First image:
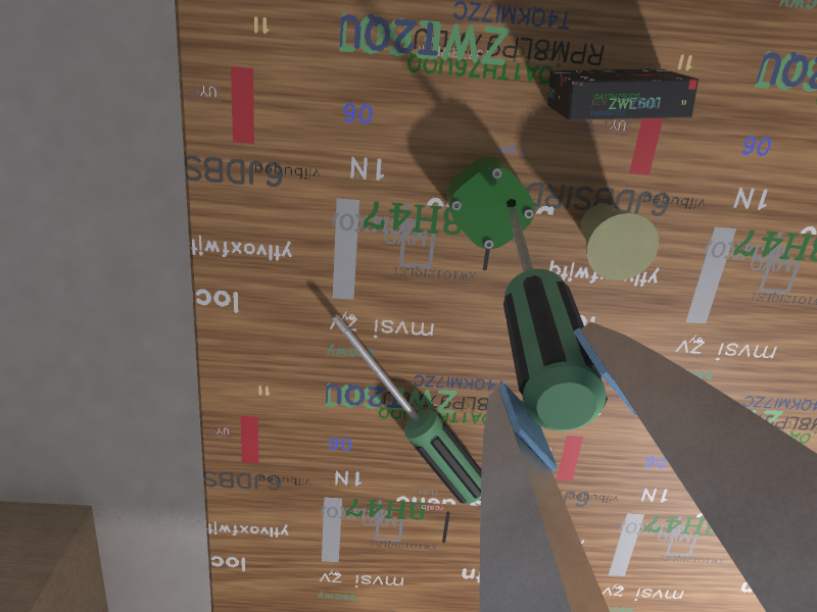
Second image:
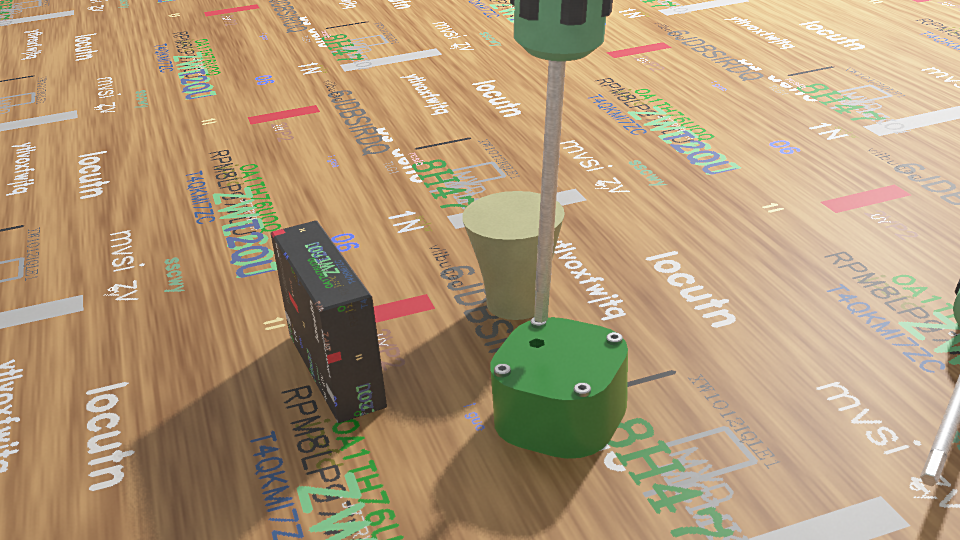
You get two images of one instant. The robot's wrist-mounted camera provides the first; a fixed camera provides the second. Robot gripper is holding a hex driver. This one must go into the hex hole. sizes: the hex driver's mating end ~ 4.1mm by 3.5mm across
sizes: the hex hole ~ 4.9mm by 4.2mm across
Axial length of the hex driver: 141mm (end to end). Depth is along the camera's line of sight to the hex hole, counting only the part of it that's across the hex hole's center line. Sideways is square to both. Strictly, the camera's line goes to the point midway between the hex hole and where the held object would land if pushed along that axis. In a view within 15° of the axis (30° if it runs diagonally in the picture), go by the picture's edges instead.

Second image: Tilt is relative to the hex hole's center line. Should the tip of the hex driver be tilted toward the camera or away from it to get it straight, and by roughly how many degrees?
Toward the camera, 2°
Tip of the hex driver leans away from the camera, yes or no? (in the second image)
Yes
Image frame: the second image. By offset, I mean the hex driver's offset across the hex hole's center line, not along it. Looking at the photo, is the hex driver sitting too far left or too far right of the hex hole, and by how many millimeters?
Too far right, 1 mm
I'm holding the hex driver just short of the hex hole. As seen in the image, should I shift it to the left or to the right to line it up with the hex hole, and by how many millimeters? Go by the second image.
To the left, 1 mm
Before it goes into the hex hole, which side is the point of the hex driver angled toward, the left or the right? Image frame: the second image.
It's angled toward the left.
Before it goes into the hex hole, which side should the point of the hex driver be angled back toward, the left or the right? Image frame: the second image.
It should be angled back toward the right.
